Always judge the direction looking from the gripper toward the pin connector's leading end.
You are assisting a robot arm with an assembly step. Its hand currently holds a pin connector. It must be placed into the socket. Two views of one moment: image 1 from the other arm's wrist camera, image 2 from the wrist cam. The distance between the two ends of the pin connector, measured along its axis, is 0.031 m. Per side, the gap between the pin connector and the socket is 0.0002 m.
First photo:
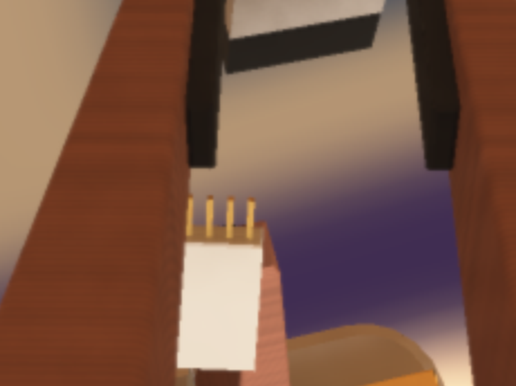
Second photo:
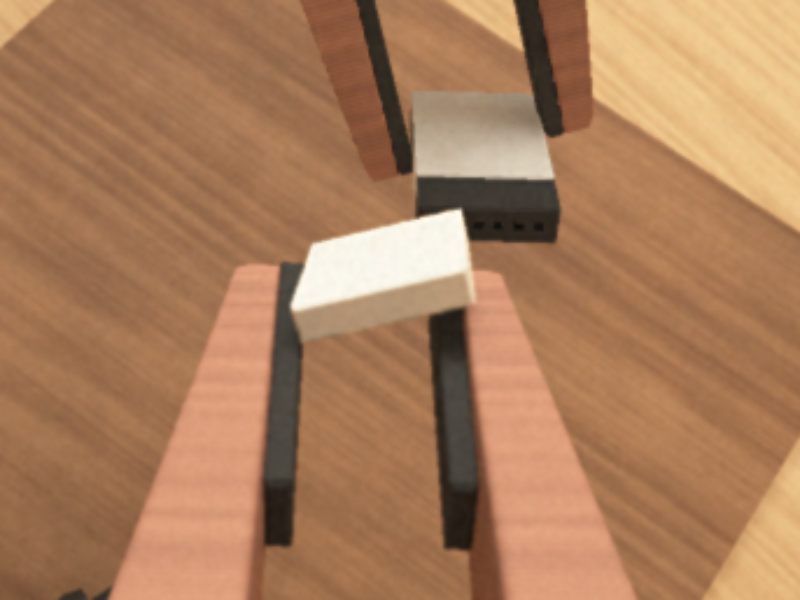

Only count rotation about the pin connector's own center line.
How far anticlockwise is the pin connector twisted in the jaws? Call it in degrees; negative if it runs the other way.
16
